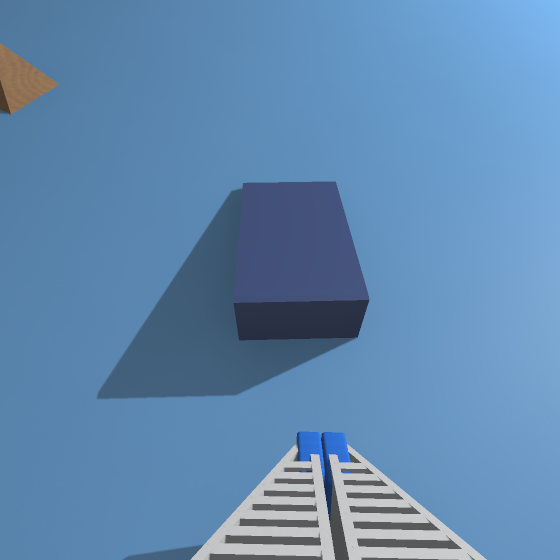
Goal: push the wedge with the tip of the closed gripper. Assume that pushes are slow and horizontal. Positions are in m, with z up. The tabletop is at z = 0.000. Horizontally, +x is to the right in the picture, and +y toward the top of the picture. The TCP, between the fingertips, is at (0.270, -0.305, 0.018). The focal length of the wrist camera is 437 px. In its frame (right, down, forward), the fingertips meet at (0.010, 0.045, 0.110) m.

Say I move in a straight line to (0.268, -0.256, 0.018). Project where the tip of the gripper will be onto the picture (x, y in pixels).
(303, 296)

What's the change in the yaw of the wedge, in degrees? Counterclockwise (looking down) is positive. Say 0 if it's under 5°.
0
